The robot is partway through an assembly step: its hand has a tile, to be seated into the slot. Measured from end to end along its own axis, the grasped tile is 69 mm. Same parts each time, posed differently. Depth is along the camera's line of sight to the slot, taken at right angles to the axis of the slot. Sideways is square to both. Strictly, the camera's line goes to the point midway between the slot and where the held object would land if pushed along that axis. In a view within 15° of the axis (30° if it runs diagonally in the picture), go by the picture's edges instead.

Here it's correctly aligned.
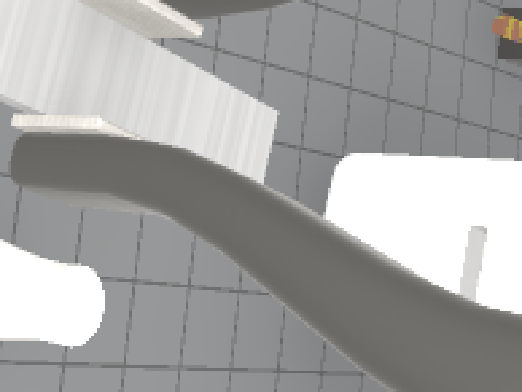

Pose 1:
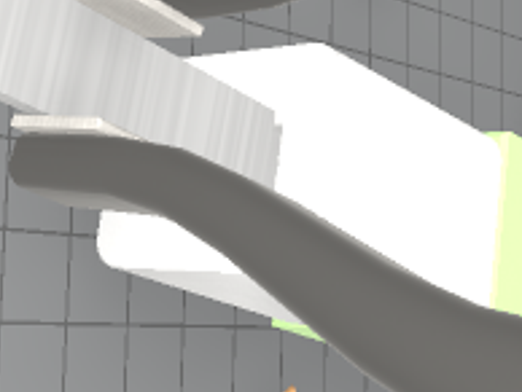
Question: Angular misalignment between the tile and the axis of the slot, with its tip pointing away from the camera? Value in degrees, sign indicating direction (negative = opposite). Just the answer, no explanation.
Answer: 0
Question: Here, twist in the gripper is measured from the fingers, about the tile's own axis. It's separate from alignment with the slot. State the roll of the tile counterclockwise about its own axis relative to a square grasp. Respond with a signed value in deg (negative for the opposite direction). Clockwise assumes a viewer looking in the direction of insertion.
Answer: 3
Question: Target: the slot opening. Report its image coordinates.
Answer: (264, 173)

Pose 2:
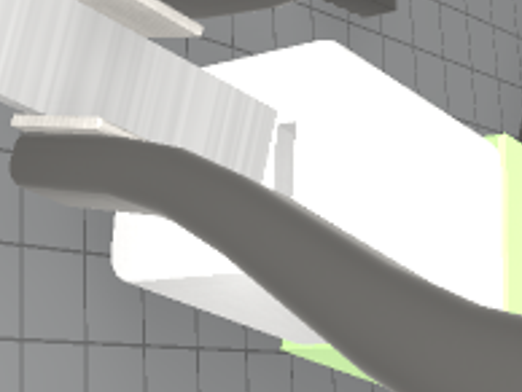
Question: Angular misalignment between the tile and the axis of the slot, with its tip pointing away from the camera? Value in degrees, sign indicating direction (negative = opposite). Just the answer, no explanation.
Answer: 0
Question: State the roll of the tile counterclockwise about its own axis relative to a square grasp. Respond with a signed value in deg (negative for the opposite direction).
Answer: 0
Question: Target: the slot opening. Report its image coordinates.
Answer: (280, 170)

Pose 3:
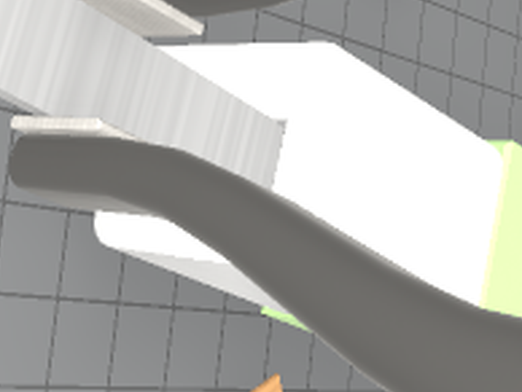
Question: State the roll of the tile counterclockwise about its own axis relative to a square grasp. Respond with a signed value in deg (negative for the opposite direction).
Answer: 0
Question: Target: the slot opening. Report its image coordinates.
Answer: (264, 167)

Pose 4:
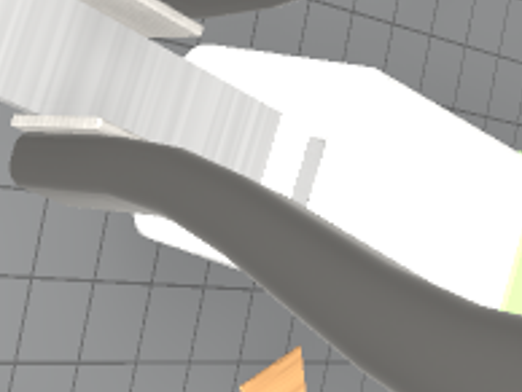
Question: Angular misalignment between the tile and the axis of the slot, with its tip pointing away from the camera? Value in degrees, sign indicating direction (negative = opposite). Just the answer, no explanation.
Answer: -1
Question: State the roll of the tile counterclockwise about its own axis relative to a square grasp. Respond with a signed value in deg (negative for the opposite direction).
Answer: -6
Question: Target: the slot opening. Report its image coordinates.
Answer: (301, 184)

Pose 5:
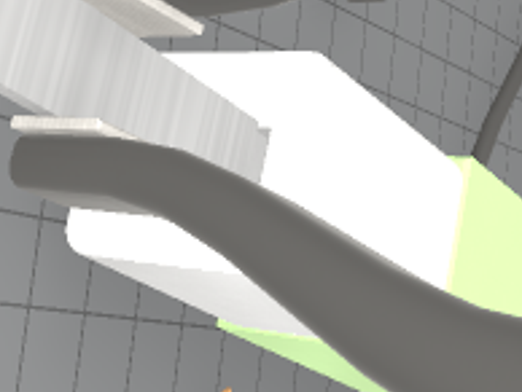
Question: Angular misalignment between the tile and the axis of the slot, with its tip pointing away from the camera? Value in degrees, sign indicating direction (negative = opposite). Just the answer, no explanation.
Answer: 0
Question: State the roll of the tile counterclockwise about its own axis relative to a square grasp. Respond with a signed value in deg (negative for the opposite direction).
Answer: 2
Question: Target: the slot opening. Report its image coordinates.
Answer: (248, 175)

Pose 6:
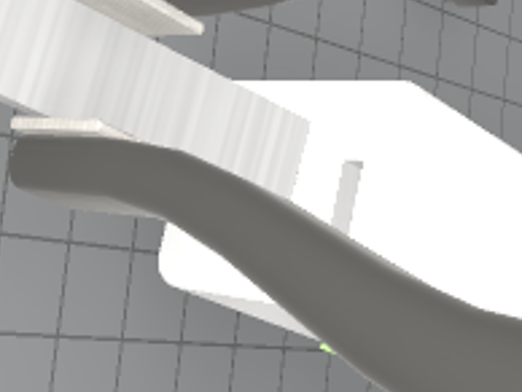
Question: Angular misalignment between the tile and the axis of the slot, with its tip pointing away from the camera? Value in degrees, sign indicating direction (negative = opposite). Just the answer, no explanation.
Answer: -12
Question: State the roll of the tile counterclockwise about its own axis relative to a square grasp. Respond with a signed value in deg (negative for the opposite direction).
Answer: 0
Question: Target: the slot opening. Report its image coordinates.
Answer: (340, 209)

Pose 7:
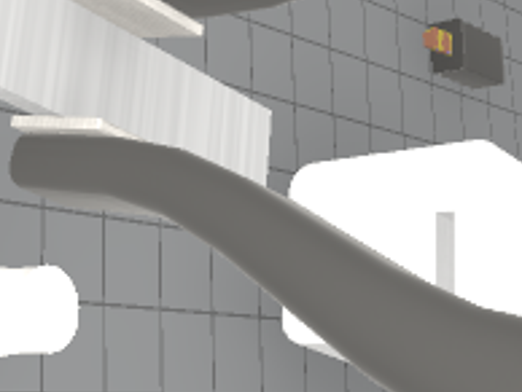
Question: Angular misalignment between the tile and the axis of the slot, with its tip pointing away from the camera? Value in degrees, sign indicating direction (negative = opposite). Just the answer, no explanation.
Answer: 0
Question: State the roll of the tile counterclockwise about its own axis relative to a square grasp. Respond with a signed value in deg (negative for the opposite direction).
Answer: 10
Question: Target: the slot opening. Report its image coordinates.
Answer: (442, 253)
